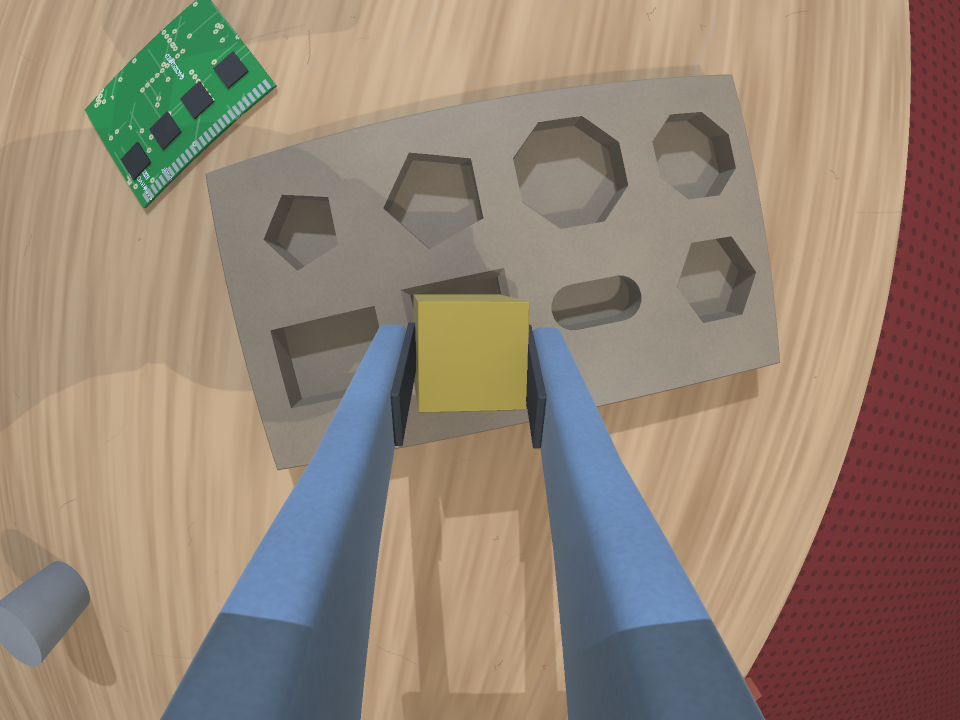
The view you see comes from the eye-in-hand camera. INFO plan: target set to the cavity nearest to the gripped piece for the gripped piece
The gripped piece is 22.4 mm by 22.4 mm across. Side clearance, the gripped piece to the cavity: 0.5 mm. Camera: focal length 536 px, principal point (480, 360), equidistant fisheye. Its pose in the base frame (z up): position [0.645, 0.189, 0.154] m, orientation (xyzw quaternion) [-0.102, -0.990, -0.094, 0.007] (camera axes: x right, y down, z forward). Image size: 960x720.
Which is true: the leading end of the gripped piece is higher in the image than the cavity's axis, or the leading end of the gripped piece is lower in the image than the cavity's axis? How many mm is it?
1.8 mm lower
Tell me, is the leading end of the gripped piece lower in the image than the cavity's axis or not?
yes
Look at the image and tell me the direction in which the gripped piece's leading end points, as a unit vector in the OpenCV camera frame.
[-0.15, -0.17, 0.97]
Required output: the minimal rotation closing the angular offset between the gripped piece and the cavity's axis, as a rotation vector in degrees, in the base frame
[0, 7, 0]
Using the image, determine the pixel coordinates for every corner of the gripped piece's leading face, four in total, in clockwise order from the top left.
(413, 294), (500, 294), (499, 379), (414, 381)
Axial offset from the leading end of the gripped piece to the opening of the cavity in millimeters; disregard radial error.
Can't tell exactly when looking along the axis: about 0 to 9 mm. A side view would help.
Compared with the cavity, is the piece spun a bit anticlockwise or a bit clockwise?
clockwise
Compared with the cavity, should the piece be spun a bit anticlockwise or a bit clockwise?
anticlockwise
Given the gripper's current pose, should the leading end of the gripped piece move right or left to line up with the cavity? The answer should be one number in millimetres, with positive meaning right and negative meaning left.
1.5
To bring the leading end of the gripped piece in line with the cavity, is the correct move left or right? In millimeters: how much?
1.5 mm right
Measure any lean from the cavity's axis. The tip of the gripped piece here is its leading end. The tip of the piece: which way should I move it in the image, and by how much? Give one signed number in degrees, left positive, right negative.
-7°
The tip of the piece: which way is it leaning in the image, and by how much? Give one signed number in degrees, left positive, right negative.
7°
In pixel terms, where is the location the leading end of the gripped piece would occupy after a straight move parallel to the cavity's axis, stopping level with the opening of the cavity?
(457, 337)
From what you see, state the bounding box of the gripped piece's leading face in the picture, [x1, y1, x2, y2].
[413, 294, 500, 381]
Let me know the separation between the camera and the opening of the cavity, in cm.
14.0 cm
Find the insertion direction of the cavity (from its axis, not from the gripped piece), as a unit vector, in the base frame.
[0.00, 0.00, -1.00]
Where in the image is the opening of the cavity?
(463, 330)
